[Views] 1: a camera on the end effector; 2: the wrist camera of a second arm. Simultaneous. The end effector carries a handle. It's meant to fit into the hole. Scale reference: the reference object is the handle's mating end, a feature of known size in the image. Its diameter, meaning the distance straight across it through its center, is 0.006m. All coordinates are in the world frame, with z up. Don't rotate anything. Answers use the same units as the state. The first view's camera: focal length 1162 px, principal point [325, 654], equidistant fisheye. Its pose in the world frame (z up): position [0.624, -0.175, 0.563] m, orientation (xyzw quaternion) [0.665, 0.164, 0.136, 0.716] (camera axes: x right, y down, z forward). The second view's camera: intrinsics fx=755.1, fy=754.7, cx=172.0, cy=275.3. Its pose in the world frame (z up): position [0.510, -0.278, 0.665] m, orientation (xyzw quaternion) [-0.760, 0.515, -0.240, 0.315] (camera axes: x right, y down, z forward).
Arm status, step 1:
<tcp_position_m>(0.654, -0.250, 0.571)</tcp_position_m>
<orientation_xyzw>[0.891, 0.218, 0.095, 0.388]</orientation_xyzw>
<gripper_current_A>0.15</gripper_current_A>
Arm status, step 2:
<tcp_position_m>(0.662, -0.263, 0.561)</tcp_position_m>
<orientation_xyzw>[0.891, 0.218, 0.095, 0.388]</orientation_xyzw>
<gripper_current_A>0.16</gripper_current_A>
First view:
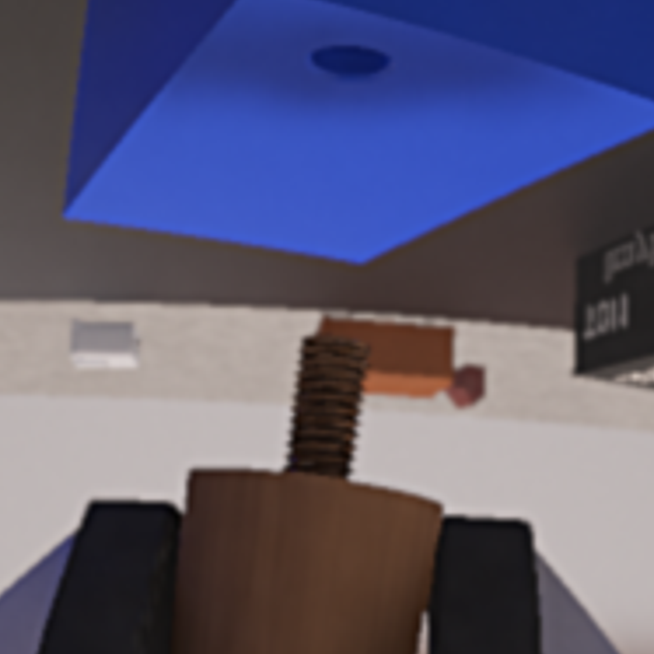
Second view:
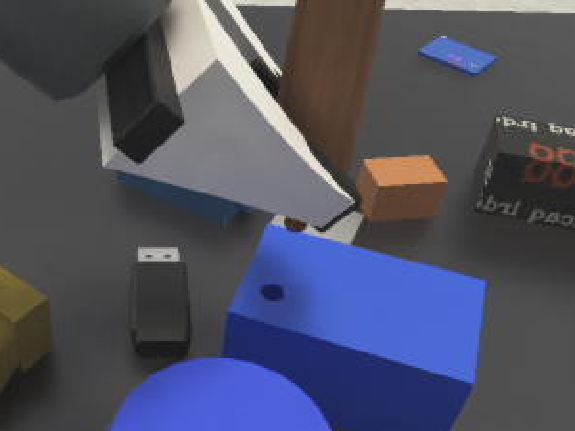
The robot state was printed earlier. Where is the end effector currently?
(0.662, -0.263, 0.561)
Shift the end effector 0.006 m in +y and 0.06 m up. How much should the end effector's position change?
(0.000, 0.006, 0.060)
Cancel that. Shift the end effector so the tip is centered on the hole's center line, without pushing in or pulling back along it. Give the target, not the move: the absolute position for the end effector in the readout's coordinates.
(0.661, -0.261, 0.561)
